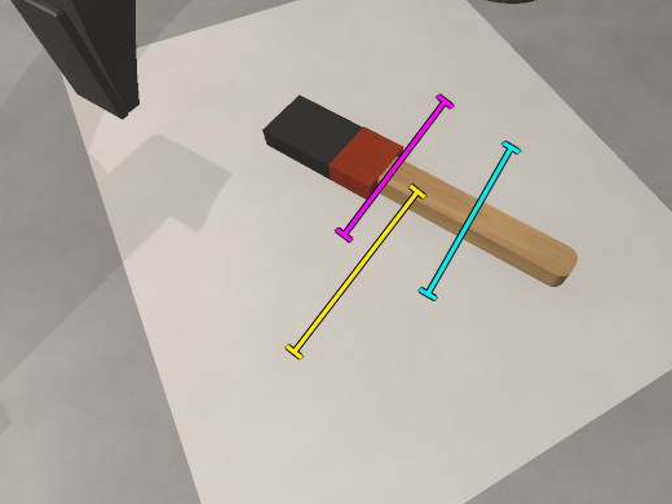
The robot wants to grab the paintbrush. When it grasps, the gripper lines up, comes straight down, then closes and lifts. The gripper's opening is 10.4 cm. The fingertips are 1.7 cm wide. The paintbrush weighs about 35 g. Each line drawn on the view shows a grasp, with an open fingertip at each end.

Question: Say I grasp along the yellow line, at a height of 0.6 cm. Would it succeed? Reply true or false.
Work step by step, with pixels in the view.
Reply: Open fingertips: [294, 352] and [417, 191]
Way in: a finger hits the paintbrush at [405, 178].
Answer: false
